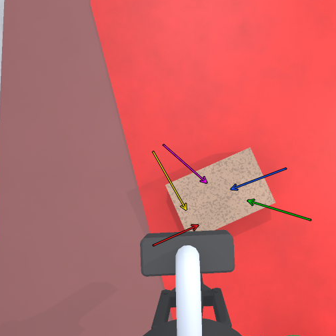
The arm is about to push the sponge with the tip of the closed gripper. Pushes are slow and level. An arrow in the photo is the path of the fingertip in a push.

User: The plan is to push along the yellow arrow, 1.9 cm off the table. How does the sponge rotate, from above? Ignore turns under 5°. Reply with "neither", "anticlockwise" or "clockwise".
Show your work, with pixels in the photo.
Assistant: The push goes from [153, 151] to [186, 209].
In the photo, it goes mostly down.
The center of mass is at [219, 193].
The push's line passes left of the center of mass.
Pushing down, left of the center of mass, turns it counterclockwise.
Answer: anticlockwise
